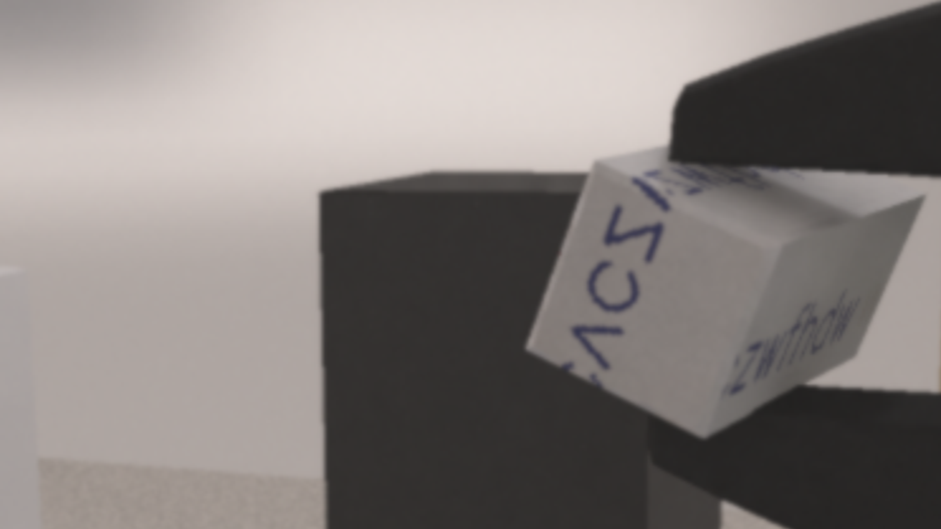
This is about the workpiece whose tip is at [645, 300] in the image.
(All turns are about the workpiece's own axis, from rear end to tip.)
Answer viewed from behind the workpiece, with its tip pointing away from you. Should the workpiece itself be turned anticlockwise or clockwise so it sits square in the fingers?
clockwise

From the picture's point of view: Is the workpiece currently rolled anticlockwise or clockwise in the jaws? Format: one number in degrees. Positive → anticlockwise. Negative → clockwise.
-17
